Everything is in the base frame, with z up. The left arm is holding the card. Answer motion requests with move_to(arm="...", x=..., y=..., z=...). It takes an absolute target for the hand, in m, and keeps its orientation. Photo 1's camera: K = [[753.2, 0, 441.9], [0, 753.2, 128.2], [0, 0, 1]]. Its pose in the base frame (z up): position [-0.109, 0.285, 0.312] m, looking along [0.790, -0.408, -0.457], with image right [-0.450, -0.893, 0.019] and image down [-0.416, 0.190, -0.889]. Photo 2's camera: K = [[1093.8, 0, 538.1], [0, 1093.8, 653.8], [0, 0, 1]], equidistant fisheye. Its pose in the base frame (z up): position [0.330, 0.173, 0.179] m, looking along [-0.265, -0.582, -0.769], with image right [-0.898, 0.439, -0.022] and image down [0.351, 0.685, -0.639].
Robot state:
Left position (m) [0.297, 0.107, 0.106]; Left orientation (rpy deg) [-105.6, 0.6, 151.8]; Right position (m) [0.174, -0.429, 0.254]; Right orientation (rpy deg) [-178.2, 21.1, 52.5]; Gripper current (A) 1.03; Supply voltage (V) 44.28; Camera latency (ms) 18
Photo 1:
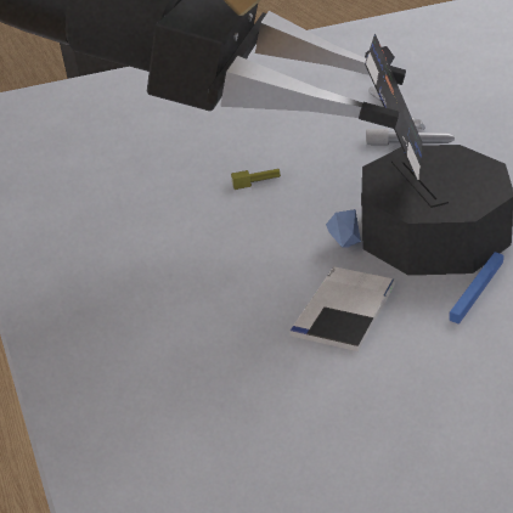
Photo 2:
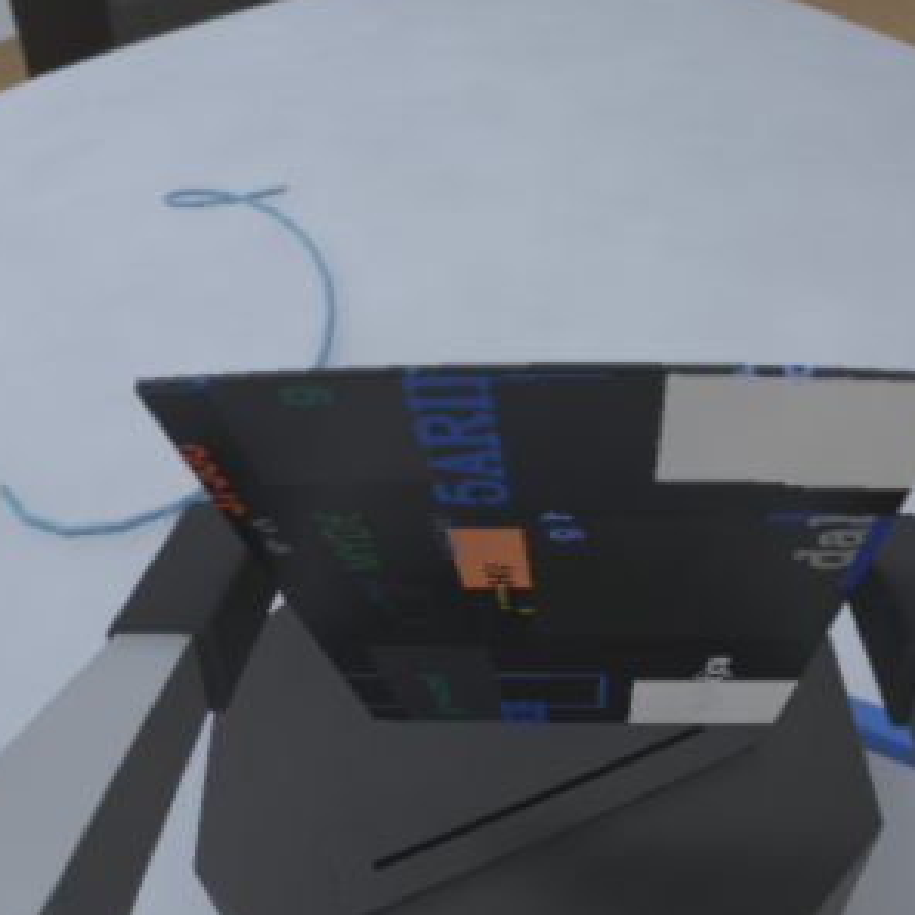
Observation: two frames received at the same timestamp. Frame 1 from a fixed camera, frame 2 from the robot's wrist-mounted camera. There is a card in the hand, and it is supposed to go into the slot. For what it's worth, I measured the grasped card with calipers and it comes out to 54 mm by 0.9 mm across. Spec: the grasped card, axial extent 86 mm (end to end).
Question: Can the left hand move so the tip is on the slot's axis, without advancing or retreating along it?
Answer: move_to(arm="left", x=0.301, y=0.106, z=0.106)
